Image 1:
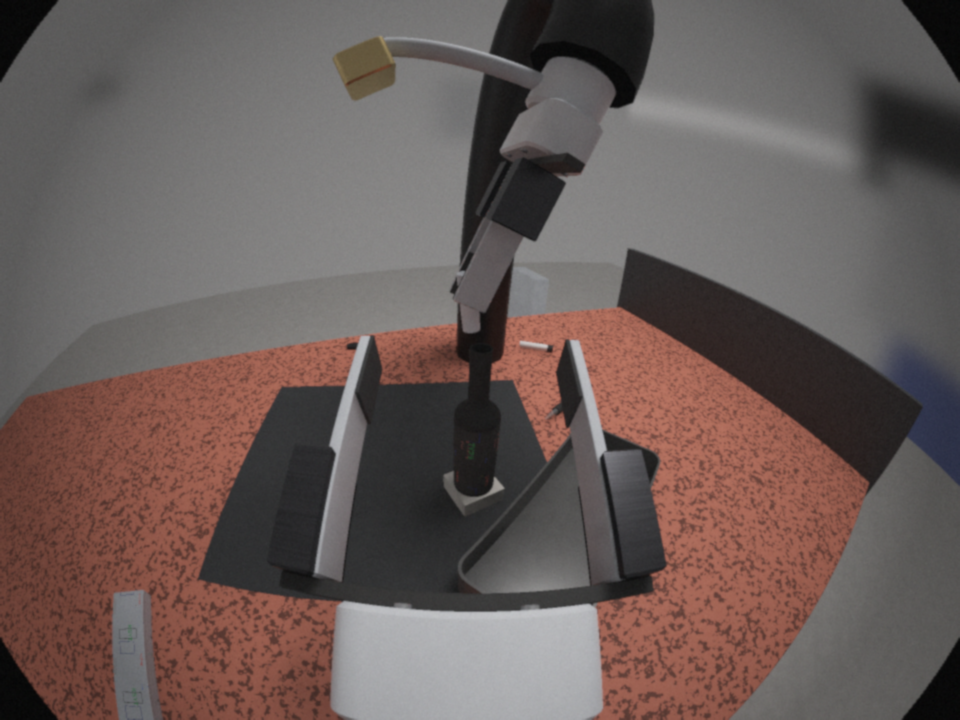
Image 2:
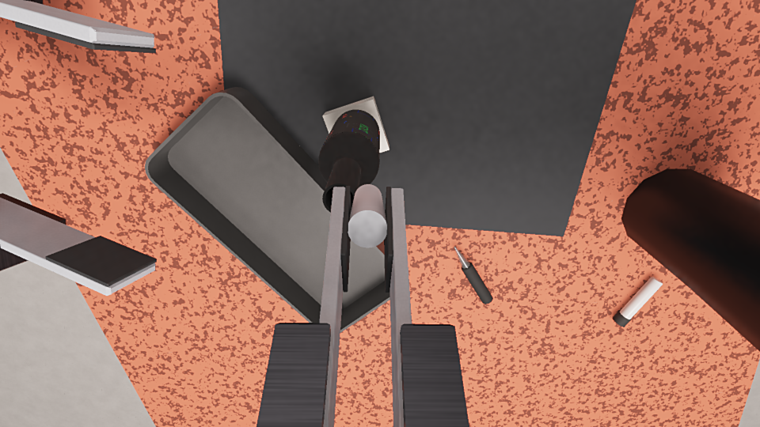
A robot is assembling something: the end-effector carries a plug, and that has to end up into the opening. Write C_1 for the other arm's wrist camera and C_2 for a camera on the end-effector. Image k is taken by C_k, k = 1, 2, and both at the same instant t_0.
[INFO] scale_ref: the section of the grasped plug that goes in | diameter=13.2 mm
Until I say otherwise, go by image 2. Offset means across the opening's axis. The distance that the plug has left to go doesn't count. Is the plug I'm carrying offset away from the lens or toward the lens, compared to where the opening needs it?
It's offset toward the lens.
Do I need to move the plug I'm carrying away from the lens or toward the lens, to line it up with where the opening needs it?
I need to move it away from the lens.
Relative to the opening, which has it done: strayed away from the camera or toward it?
toward
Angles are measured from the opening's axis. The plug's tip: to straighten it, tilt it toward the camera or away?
Toward, by 7°.
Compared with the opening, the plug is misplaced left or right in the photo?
Right
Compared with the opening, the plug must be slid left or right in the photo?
Left
